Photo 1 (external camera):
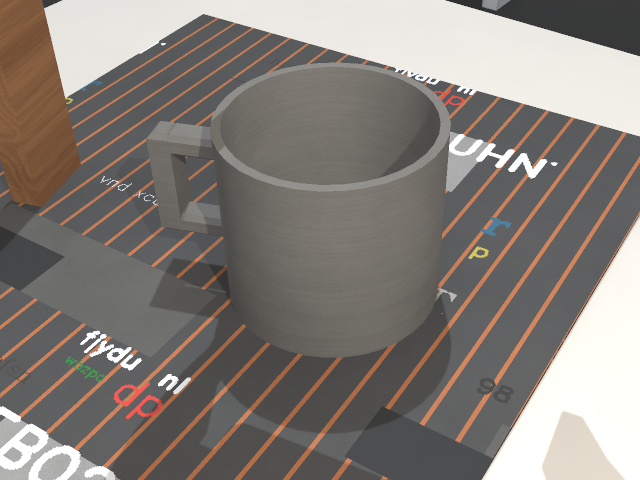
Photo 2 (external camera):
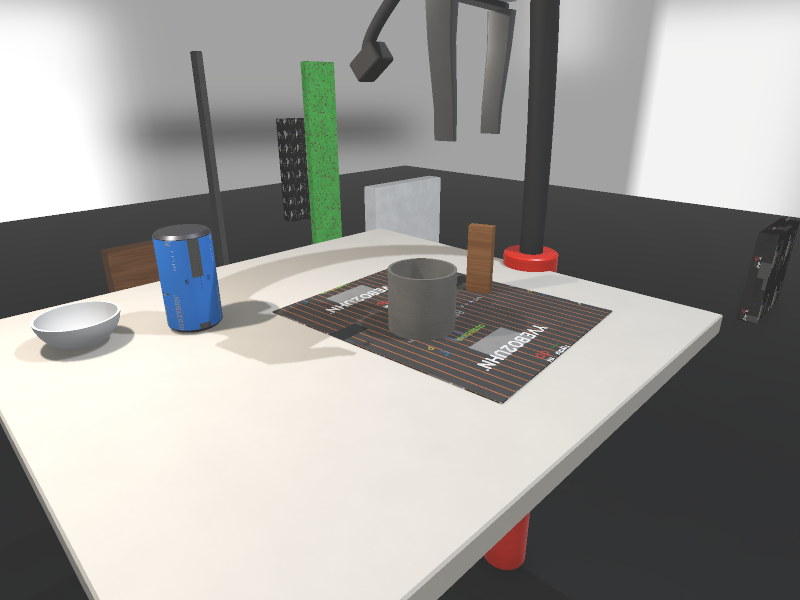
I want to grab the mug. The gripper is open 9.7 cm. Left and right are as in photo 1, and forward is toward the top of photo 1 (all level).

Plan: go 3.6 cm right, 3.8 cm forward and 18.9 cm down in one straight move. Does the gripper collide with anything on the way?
No.
